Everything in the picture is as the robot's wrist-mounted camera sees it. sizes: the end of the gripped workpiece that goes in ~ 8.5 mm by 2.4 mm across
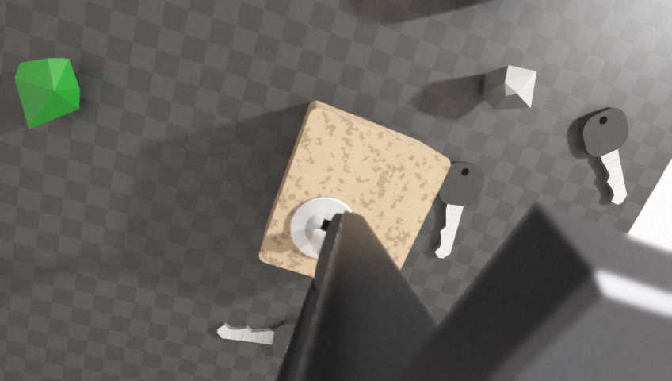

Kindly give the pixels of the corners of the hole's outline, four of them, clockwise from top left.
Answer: (324, 218), (330, 220), (322, 240), (316, 238)

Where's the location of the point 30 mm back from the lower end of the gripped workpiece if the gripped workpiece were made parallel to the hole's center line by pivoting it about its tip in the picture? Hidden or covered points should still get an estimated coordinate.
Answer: (316, 280)

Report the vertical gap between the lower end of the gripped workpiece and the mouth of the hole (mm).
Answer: 0.6 mm

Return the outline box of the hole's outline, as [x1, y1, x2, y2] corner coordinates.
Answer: [316, 218, 330, 240]

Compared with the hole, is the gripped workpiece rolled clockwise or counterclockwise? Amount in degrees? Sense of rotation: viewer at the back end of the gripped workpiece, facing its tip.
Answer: Counterclockwise, 1 deg

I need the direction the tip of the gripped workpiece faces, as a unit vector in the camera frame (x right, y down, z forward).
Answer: [-0.19, 0.04, 0.98]

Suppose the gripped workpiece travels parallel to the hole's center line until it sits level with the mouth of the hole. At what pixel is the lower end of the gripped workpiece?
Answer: (314, 238)

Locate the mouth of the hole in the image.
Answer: (323, 229)

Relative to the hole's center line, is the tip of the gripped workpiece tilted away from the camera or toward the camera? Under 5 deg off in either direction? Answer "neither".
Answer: Away

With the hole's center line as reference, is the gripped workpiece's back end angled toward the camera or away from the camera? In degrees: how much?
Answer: Toward, 20 deg

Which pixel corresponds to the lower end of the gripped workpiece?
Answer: (314, 239)

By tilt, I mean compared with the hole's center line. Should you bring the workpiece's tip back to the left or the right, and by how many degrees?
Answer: The right, 8°

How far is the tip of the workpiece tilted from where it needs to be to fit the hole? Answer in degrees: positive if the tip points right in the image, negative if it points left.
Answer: -8°

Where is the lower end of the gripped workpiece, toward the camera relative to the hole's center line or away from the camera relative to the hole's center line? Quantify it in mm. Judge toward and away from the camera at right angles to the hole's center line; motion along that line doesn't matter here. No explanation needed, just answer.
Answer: Away, 3.4 mm

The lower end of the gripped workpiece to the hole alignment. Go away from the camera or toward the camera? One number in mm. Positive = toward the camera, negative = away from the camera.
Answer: +3.4

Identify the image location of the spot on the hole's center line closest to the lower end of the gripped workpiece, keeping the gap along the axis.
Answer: (323, 230)

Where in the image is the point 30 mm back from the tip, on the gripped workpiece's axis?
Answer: (327, 247)

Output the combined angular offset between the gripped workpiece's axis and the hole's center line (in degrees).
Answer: 21 deg
